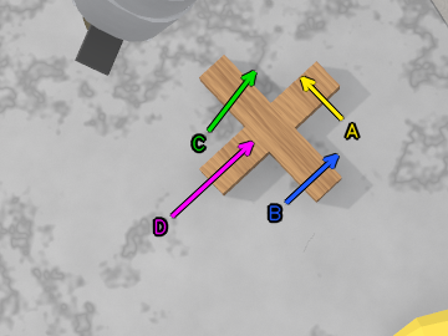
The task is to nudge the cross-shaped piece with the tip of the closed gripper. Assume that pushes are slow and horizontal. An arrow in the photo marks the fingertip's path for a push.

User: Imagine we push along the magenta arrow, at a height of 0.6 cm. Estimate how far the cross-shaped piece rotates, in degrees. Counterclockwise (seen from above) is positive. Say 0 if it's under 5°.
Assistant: 0
